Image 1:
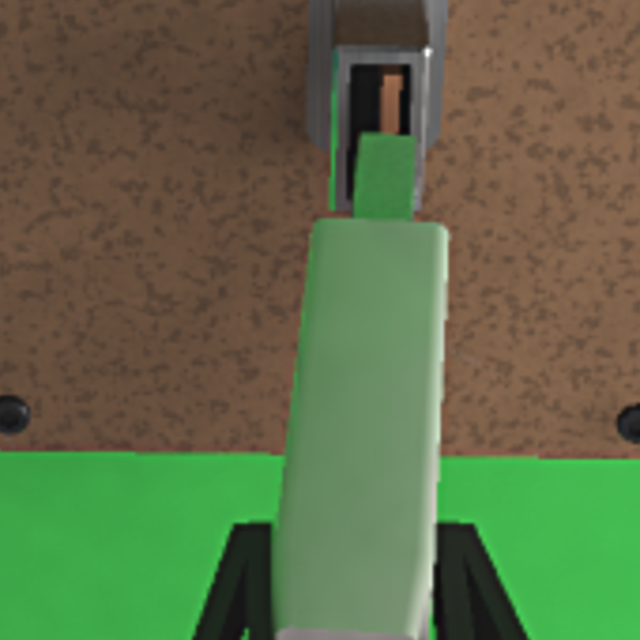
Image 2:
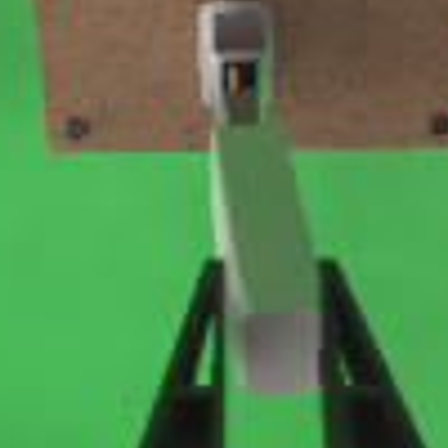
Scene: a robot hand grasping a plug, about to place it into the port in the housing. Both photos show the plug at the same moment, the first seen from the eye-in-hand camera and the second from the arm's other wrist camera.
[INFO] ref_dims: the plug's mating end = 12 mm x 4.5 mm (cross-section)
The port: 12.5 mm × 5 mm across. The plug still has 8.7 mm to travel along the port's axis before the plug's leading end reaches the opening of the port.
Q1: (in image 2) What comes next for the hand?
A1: Tilt the plug's tail end 3.8° left and 2.8° farther from the camera, pivoting on its tip. Shift the plug 0.6 mm farther from the camera. Then slide it straight in.
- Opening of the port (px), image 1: [378, 134]
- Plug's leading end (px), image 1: [385, 199]
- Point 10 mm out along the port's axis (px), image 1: [380, 202]
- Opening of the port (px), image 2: [238, 97]
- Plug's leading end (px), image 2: [237, 125]
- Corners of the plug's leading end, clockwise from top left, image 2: [222, 88], [253, 87], [252, 160], [222, 161]
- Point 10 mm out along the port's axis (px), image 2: [241, 133]
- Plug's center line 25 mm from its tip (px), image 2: [256, 220]
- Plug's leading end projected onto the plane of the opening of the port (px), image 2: [236, 94]
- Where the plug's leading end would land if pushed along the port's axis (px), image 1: [384, 140]
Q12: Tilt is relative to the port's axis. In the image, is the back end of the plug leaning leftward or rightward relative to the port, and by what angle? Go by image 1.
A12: Leftward, 3.8°
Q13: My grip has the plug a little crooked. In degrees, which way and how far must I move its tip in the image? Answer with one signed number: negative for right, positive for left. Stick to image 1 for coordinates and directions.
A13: 3.8°
